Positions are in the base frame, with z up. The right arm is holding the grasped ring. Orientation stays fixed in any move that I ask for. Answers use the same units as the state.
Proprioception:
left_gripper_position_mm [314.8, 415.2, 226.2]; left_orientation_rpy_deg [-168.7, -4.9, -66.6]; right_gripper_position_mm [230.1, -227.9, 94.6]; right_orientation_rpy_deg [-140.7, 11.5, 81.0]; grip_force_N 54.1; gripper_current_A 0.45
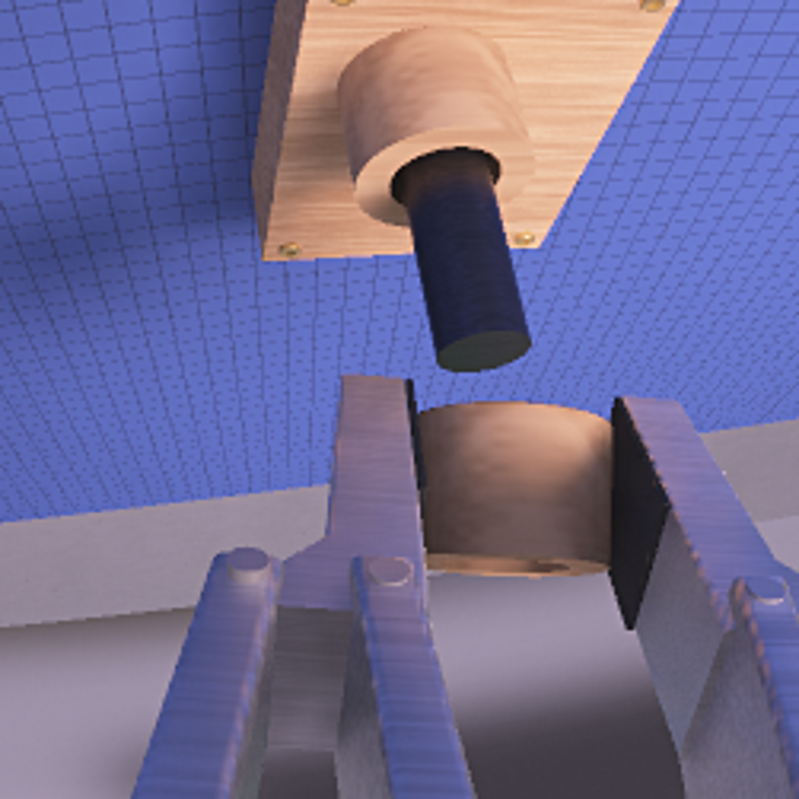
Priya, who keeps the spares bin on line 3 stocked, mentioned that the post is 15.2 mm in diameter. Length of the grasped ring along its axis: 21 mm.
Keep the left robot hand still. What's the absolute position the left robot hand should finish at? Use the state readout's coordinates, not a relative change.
[314.8, 415.2, 226.2]
